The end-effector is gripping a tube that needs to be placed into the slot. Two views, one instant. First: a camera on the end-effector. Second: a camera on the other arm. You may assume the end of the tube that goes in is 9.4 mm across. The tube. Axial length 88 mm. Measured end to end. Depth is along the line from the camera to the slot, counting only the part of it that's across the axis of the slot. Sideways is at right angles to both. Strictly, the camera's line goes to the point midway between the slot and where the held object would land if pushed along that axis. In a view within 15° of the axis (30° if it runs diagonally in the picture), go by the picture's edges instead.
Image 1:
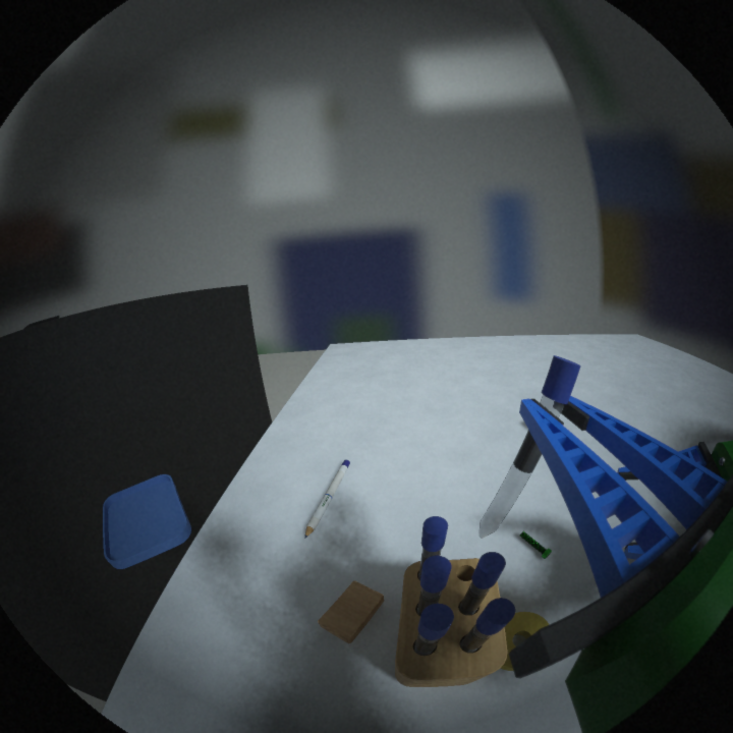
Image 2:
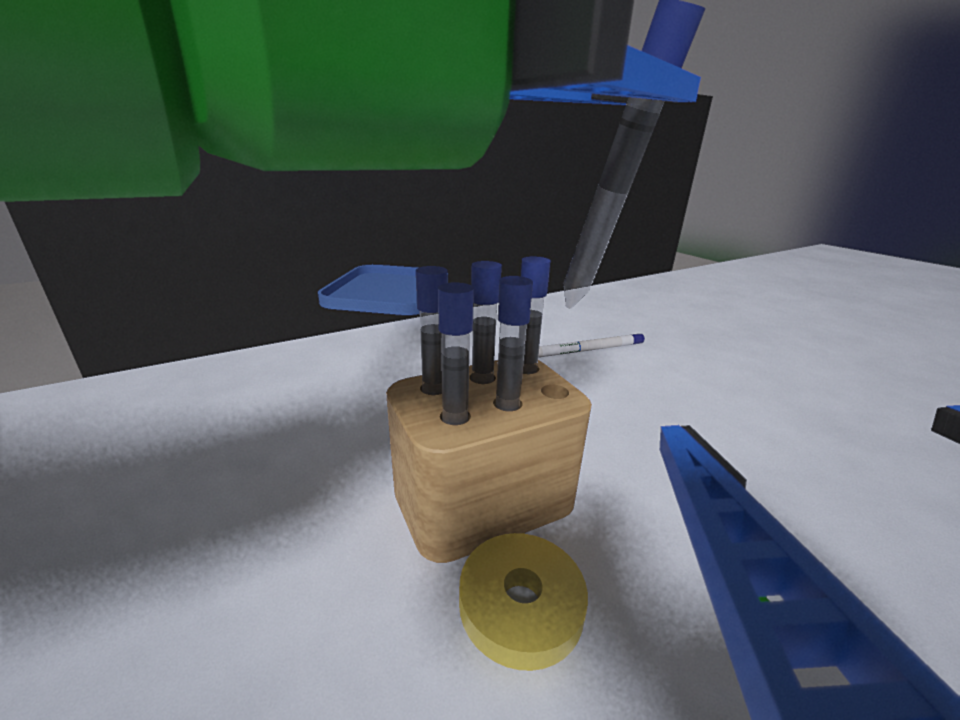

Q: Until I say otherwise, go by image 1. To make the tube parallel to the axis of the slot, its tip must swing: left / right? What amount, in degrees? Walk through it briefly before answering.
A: Tip at (480, 536)
50 mm back along its center line: (530, 452)
If it were straight, that would be at (503, 455)
The difference has a component of 26.7 px right
At about 2.5 px/mm, that's 26.7 / 2.5 = 10.7 mm
Its top leans asin(10.7 / 50) = 12° that way, so its tip points left
=> right, 12°
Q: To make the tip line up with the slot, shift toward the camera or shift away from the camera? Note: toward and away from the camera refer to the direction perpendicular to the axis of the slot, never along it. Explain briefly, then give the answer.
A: Image 1: tip at (480, 536), slot at (466, 573)
Image 2: tip at (568, 306), slot at (555, 391)
Let g be the gap along the axis, d the offset away from image 1's camera, and s the offset to the right in image 1
s ≈ 0.7 mm
In image 1 it looks 19.1 mm out along the axis: 0.5 g + 0.87 d = 19.1
In image 2 it looks 31.5 mm out along the axis: 0.86 g + 0.13 d - 0.49 s = 31.5
Solving: g = 36.9 mm, d = 0.7 mm
=> toward
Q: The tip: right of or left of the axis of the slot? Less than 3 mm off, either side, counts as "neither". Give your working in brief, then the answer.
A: Tip at (480, 536), slot at (466, 573)
Gap along the axis ≈ 36.7 mm
Pushed straight in, it lands at (467, 572)
Its miss has a component of 1.1 px right
Scale that way ≈ 1.7 px/mm
Offset = 1.1 / 1.7 = 0.6 mm
=> neither
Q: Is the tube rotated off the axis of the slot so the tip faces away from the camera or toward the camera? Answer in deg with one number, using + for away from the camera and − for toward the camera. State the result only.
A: -9
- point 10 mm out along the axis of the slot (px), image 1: (469, 564)
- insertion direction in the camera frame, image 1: [0.07, 0.95, 0.31]
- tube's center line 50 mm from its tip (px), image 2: (621, 165)
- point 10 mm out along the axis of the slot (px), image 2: (557, 369)
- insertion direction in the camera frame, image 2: [-0.03, 0.89, 0.45]
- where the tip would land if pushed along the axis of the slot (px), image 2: (557, 392)
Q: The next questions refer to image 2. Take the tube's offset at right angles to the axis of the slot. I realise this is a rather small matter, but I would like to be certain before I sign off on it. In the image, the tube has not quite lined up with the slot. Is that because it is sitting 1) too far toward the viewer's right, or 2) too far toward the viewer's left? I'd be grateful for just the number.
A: 1
